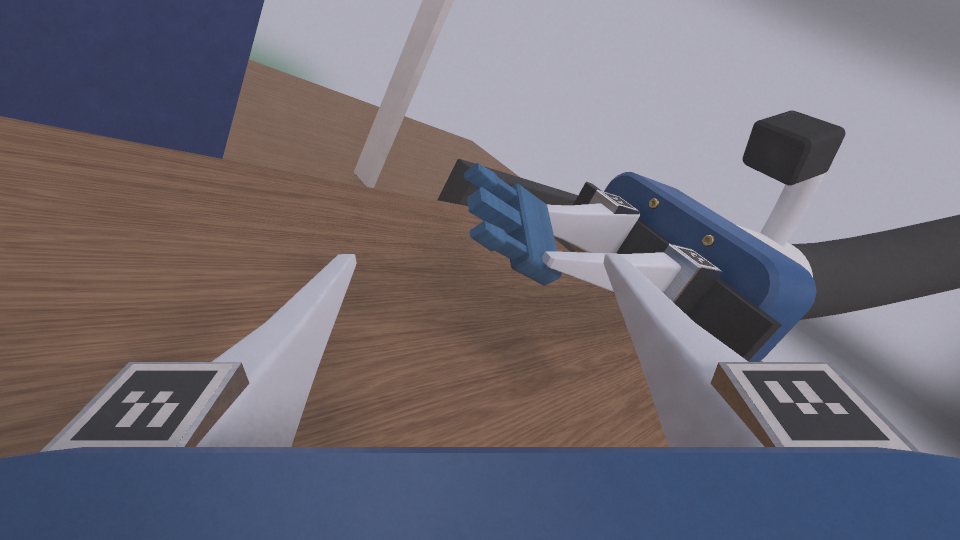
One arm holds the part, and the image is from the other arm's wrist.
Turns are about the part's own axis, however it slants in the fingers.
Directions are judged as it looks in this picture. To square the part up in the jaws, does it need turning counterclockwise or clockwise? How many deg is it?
26° counterclockwise
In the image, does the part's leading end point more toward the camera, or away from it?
Toward
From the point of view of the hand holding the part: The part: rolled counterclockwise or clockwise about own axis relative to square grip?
Counterclockwise
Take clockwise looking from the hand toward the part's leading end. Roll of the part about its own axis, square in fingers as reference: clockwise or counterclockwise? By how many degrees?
26° counterclockwise
